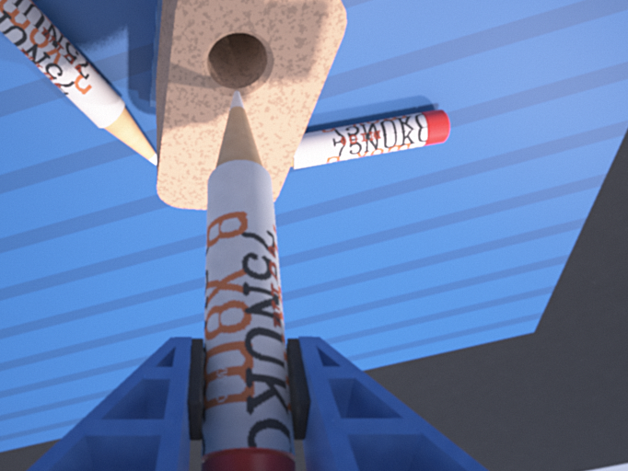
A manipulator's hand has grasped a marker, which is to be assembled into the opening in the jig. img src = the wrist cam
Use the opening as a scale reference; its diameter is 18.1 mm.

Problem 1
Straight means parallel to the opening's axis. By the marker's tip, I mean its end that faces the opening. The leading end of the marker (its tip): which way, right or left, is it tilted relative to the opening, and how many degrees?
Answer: Right, 4.7°
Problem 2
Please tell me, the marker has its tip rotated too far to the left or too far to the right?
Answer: Too far to the right.
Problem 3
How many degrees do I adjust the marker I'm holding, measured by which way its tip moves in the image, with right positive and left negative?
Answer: -4.7°
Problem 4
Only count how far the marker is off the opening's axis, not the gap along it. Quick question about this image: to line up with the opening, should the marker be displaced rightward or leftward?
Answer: It should be displaced rightward.
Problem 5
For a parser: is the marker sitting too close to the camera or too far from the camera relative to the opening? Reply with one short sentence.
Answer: It is too far from the camera.
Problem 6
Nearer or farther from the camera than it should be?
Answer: farther
